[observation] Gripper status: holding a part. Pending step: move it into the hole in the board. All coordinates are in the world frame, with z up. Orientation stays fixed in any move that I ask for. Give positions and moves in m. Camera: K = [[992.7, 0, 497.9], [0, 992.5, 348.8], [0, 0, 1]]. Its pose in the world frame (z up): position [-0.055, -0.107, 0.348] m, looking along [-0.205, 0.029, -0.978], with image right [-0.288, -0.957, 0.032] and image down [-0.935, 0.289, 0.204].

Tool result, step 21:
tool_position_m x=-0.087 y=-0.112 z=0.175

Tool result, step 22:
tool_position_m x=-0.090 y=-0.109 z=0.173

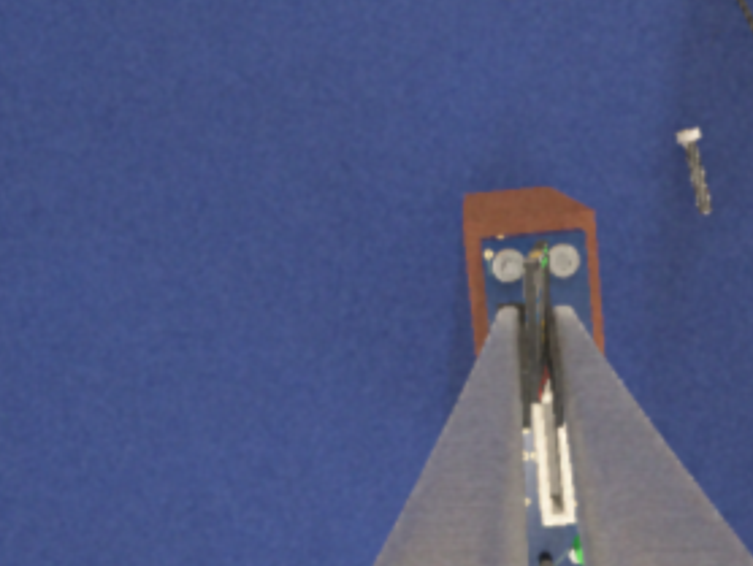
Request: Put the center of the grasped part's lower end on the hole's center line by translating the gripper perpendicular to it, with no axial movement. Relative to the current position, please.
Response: x=-0.034 y=0.007 z=0.000
